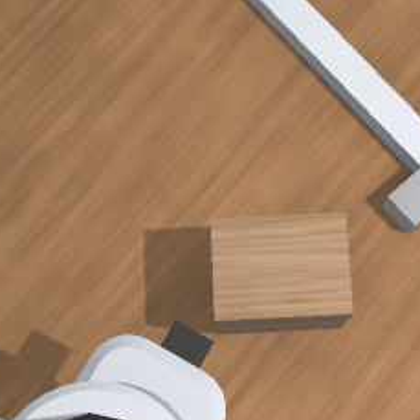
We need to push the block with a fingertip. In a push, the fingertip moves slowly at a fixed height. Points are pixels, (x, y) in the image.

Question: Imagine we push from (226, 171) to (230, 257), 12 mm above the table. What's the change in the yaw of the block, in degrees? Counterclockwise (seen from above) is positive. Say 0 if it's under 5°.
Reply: 41

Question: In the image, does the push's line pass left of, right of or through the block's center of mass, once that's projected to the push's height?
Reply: Left of it

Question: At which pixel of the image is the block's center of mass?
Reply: (279, 277)
